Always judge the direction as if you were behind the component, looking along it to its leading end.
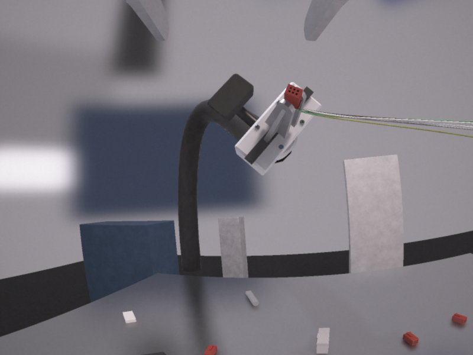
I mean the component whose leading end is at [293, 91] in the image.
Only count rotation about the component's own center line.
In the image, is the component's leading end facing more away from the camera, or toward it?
Toward
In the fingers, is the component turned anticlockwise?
No
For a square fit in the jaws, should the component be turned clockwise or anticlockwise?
Anticlockwise
